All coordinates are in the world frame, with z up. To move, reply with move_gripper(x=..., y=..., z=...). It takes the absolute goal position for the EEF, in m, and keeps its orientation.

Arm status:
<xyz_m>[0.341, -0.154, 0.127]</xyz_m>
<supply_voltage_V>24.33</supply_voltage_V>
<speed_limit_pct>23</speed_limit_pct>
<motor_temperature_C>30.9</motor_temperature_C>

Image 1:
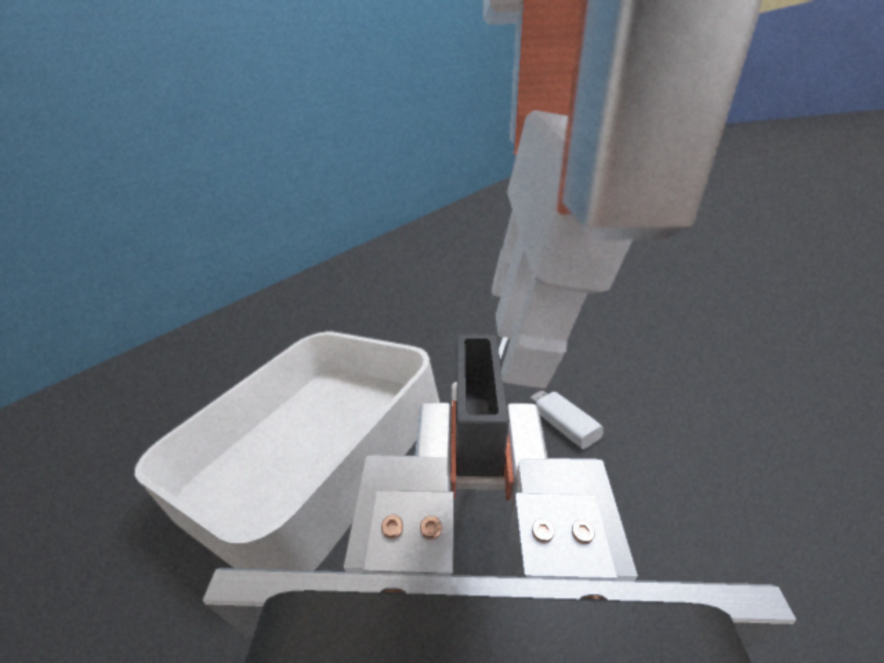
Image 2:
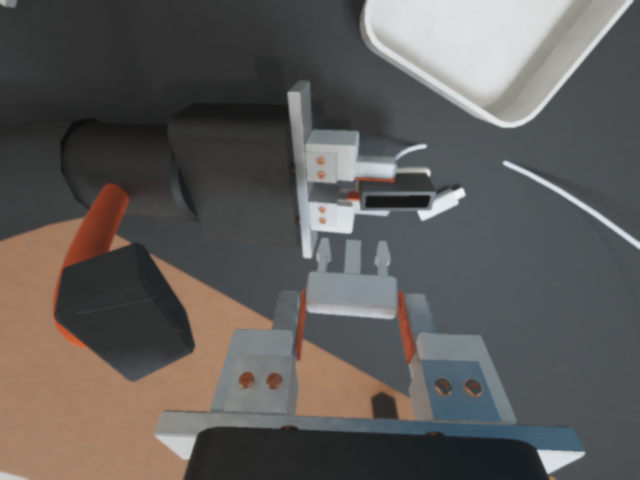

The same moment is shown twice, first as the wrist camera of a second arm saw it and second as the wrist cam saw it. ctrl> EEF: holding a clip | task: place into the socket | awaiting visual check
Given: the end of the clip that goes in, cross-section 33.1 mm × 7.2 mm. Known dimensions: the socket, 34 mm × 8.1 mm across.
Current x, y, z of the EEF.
[0.341, -0.154, 0.127]

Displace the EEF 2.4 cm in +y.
move_gripper(x=0.341, y=-0.130, z=0.127)
